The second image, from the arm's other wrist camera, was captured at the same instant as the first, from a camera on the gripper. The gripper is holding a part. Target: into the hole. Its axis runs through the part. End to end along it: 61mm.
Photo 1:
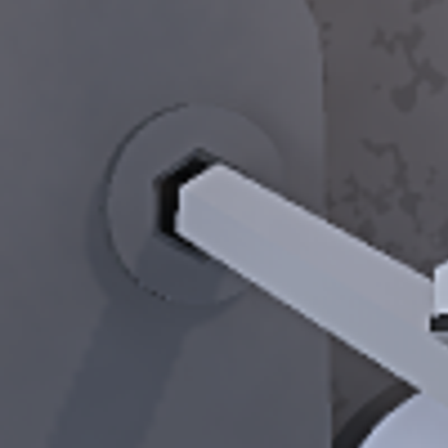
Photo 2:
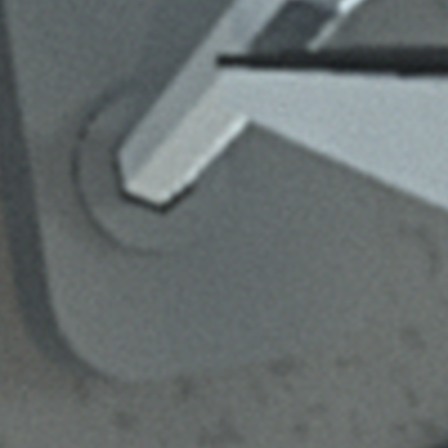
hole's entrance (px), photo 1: (201, 205)
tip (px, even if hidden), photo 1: (212, 206)
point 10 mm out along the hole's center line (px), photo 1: (242, 211)
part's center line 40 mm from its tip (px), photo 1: (428, 336)
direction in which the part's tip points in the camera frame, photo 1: [-0.43, -0.35, 0.83]
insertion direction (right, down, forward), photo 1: [-0.38, -0.15, 0.91]
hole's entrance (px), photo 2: (154, 170)
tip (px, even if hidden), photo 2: (151, 169)
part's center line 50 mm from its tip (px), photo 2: (288, 10)
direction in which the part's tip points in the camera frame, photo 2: [-0.17, 0.40, 0.90]
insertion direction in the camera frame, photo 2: [-0.26, 0.20, 0.94]
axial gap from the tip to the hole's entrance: 1 mm
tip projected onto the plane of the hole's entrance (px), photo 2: (148, 170)
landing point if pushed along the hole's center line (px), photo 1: (208, 206)

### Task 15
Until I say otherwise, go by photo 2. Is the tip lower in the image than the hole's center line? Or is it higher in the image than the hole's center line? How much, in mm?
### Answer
0 mm

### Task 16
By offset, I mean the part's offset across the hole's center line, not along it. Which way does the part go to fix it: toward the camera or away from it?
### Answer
Away from the camera, 1 mm.

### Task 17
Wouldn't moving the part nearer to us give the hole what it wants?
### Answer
No

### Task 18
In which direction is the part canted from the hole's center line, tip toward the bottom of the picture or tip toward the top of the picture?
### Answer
down

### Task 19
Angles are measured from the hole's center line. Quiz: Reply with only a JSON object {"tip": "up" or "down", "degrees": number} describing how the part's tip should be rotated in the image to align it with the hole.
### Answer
{"tip": "up", "degrees": 12.6}

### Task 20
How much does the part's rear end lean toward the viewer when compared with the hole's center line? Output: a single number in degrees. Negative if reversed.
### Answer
1.6
